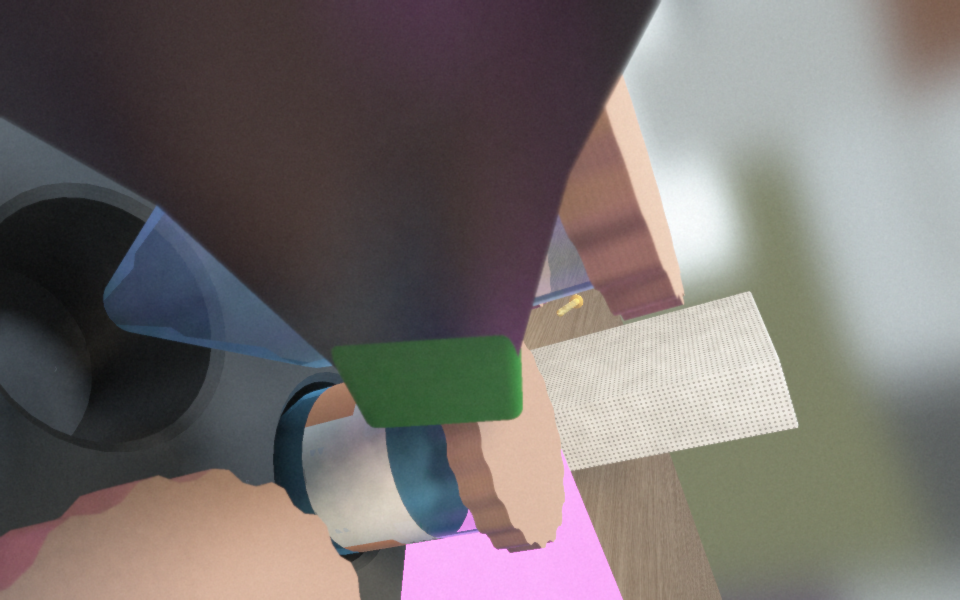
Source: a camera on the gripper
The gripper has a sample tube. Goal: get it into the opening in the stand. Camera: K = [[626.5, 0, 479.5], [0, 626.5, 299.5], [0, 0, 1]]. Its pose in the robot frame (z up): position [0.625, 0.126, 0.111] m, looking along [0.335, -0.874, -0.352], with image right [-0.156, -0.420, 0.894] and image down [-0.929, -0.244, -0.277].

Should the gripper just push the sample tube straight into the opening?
Yes. It's lined up and straight, so slide it straight in.

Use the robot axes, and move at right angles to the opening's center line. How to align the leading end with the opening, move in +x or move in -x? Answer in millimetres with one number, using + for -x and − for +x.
0.2

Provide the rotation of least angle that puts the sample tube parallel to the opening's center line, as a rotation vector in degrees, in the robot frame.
[0, 0, 0]

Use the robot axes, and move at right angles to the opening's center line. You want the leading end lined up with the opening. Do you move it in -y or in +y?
-y

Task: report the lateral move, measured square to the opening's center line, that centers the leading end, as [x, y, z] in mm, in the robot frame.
[-0.2, -0.7, 0.0]

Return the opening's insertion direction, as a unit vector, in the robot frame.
[0.00, 0.00, -1.00]

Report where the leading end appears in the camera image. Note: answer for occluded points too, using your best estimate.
[130, 304]

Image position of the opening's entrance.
[119, 313]

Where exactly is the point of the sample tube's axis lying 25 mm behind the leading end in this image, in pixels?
[288, 242]

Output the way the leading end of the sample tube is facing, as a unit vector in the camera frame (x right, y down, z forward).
[-0.89, 0.28, 0.35]

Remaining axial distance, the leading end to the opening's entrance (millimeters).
2.9 mm

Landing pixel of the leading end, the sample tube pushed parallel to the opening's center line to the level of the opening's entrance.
[114, 310]

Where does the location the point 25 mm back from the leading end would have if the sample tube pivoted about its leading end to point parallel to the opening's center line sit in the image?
[288, 242]
